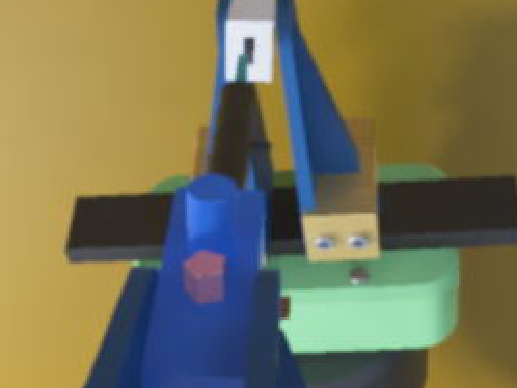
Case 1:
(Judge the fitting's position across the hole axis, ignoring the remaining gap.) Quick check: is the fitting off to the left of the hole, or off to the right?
It's off to the left.
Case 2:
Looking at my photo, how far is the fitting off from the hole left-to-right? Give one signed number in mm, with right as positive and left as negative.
-0.6 mm
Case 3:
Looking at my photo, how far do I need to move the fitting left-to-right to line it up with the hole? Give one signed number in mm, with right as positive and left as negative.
+0.6 mm
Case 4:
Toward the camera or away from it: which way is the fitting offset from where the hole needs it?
Away
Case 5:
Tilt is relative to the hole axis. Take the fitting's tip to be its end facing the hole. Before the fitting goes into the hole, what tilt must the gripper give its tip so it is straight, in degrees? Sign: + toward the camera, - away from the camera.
-6°
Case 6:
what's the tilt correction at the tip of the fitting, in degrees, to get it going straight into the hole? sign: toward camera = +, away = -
-6°
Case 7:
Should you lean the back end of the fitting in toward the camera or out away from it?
toward
